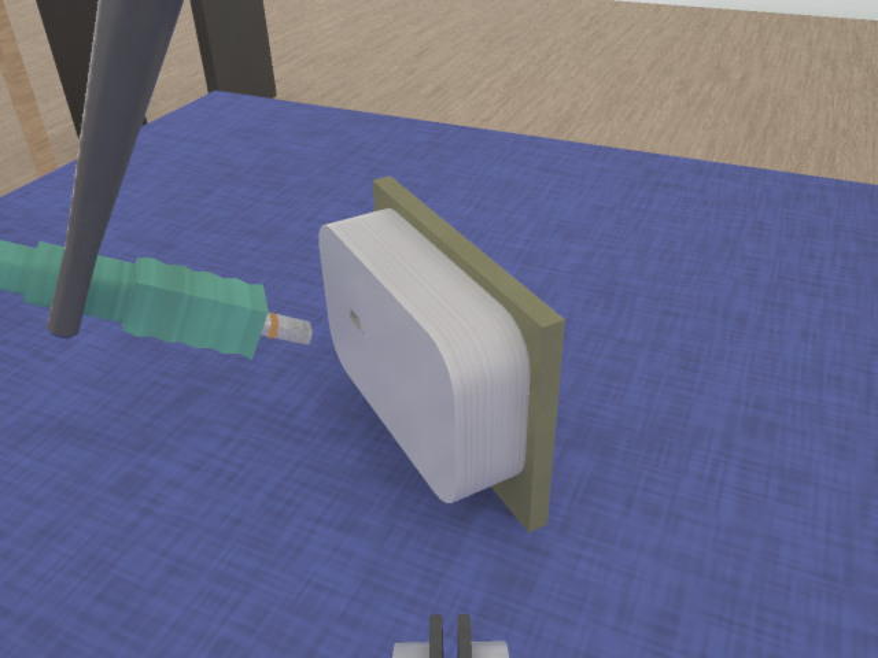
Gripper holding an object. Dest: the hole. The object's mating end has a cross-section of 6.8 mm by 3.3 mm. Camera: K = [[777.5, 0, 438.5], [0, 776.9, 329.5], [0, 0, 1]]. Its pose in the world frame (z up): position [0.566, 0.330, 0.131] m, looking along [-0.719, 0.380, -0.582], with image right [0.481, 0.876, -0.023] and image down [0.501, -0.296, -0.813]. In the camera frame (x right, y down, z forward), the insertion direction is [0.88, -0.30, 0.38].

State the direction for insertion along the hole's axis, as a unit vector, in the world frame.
[0.00, 1.00, 0.00]

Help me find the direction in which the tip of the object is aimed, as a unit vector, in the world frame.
[0.23, 0.87, -0.44]

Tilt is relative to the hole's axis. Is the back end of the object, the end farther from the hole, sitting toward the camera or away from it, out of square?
Toward the camera

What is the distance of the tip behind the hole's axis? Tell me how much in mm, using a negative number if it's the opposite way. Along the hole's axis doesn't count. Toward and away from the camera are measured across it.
2.2

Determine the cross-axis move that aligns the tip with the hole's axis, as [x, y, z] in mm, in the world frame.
[2.1, 0.0, 0.8]

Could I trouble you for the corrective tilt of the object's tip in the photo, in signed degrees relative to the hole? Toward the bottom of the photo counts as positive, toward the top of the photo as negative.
-29°

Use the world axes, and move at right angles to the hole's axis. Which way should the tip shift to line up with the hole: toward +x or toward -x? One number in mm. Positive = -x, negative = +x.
-2.1

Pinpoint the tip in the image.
(308, 332)

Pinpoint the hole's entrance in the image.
(355, 320)

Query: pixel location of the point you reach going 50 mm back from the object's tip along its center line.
(62, 278)

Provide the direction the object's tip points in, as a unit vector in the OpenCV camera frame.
[0.88, 0.21, 0.42]

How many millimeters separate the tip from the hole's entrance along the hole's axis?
10.5 mm

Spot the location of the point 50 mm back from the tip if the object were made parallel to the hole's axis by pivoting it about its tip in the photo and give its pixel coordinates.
(69, 408)

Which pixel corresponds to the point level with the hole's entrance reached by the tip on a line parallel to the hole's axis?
(352, 318)
